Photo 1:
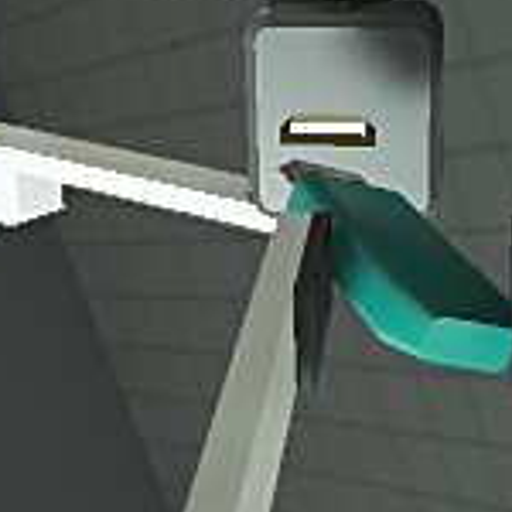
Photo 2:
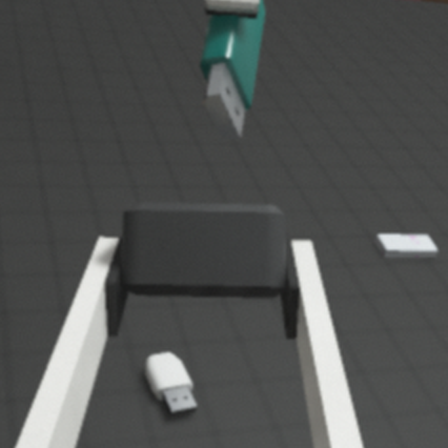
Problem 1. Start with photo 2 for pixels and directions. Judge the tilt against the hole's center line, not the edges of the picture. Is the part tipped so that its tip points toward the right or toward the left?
Its tip points toward the left.
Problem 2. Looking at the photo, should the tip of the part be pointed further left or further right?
It should be pointed further right.
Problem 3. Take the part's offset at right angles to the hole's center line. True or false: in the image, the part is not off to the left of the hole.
True
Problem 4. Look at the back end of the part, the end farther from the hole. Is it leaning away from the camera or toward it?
Away
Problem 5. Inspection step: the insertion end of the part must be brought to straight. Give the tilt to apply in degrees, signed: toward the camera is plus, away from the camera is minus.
-25°
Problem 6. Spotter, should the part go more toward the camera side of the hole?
Yes
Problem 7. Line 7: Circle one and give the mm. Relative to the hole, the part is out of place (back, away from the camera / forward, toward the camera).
Back, away from the camera, 1 mm
